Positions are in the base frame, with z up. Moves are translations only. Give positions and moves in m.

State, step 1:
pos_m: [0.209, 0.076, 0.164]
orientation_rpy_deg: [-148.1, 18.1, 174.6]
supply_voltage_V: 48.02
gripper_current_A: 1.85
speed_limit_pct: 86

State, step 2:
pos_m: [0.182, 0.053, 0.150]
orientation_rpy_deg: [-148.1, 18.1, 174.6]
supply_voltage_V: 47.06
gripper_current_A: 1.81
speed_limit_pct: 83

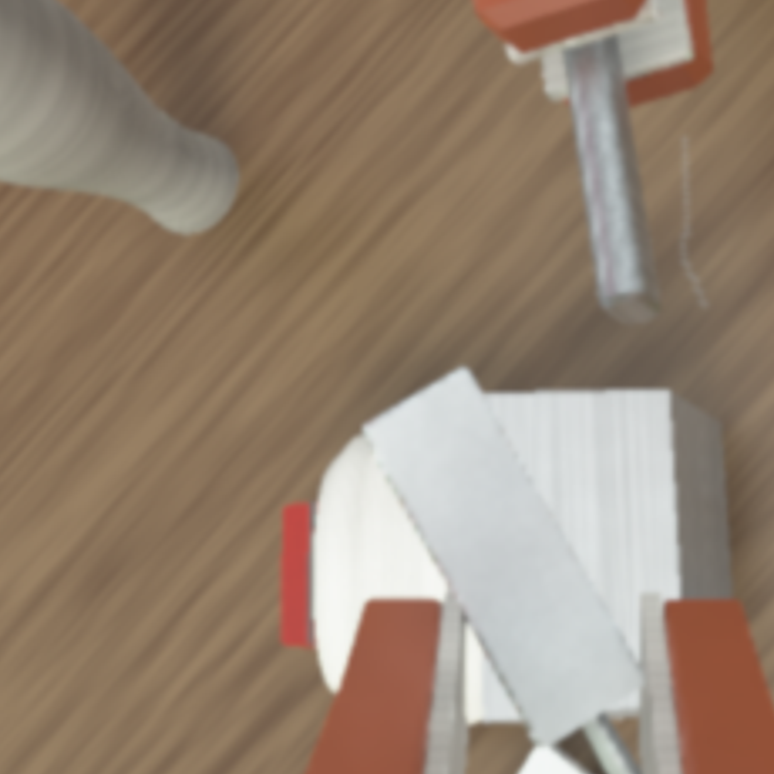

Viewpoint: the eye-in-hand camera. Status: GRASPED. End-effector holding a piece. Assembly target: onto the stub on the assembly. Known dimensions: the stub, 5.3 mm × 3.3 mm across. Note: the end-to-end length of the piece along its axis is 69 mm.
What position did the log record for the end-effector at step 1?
[0.209, 0.076, 0.164]
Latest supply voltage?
47.06 V
